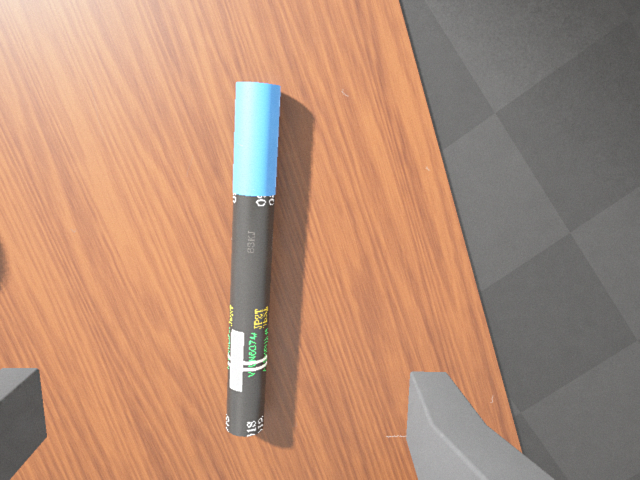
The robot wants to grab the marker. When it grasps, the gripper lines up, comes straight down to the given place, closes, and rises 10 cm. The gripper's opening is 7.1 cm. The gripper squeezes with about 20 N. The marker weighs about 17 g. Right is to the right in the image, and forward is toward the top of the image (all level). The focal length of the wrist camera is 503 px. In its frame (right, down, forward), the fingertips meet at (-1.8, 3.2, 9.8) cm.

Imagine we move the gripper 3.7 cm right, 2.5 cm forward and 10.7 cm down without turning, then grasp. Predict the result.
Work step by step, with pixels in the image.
Open fingertips: (273, 197) and (454, 200)
Their height above the table: 0.4 cm
Way in: a finger hits the marker at (251, 195).
Answer: A finger hits the marker on the way in.

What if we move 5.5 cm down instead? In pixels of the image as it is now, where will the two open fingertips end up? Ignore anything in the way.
(139, 304) and (376, 307)
